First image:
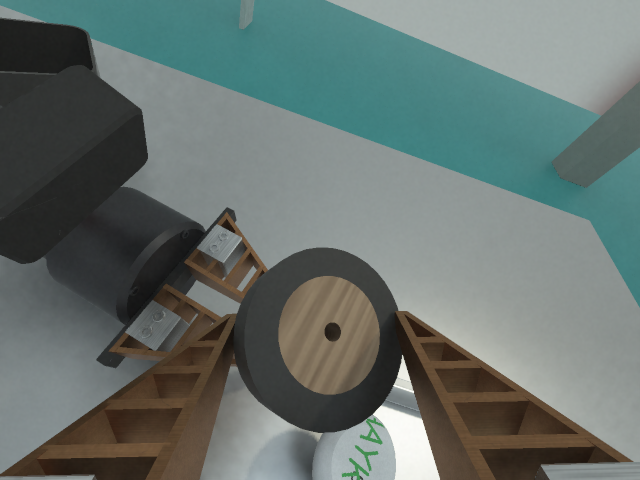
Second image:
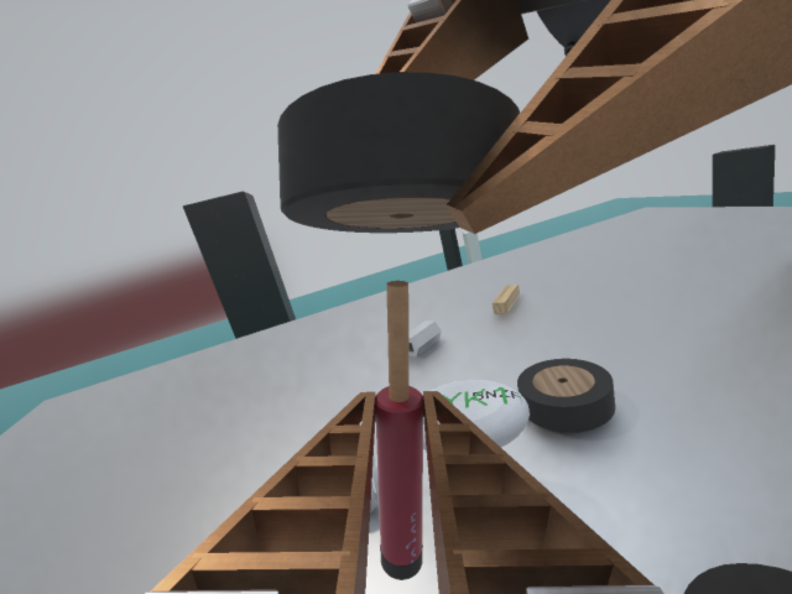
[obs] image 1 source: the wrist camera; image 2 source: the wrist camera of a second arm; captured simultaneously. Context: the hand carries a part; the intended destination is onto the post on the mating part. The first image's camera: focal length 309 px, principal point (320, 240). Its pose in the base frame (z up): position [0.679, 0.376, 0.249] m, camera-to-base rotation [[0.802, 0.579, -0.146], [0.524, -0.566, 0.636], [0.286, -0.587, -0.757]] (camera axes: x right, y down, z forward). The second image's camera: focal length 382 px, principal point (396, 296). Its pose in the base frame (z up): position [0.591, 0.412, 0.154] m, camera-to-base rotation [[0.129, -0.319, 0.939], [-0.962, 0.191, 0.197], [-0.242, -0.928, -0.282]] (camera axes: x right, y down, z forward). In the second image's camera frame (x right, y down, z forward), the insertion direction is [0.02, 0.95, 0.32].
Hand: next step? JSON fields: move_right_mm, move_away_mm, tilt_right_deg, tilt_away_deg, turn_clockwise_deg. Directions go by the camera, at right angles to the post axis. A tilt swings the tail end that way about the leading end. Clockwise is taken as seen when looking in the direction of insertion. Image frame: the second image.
{"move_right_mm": -1.1, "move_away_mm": -0.7, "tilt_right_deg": 1, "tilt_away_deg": -18, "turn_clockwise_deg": 0}
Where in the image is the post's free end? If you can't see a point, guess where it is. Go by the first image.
(304, 336)
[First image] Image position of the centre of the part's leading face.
(309, 333)
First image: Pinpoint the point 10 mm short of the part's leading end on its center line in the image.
(322, 332)
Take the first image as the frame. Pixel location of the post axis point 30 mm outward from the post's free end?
(315, 321)
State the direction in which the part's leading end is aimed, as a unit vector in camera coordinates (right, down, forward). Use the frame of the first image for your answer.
[-0.42, 0.28, 0.86]
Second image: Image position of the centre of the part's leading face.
(401, 215)
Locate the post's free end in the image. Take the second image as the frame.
(397, 283)
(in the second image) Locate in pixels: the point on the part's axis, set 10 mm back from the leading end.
(400, 172)
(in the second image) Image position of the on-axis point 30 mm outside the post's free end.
(395, 150)
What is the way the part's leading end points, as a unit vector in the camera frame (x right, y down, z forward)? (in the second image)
[0.03, 1.00, 0.02]
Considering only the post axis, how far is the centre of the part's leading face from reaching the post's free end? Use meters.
0.016 m
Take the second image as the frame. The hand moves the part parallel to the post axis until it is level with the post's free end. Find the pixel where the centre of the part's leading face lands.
(402, 282)
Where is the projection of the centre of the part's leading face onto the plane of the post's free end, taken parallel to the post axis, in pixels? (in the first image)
(304, 340)
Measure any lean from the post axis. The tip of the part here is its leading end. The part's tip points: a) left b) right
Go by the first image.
a
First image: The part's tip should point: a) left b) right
b
